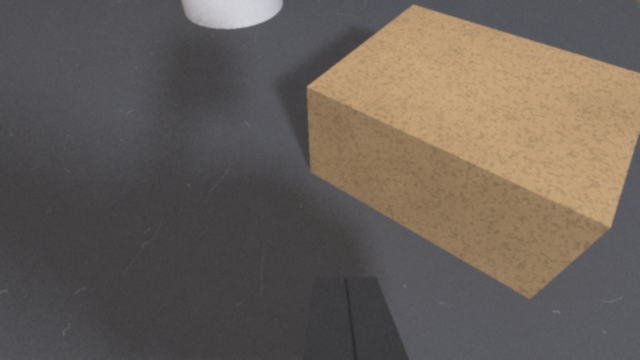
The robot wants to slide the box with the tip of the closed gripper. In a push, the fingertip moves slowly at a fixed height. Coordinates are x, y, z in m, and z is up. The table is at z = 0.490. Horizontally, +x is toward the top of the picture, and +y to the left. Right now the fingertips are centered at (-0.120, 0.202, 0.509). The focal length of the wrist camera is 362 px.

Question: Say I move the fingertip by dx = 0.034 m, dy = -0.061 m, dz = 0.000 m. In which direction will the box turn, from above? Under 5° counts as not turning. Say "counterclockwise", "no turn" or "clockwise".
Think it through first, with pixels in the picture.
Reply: The push goes from (345, 297) to (503, 209).
In the picture, it goes mostly right.
The center of mass is at (463, 130). Projected to the push's height, it's at (459, 140).
The push's line passes below the center of mass.
Pushing right, below the center of mass, turns it counterclockwise.
Answer: counterclockwise
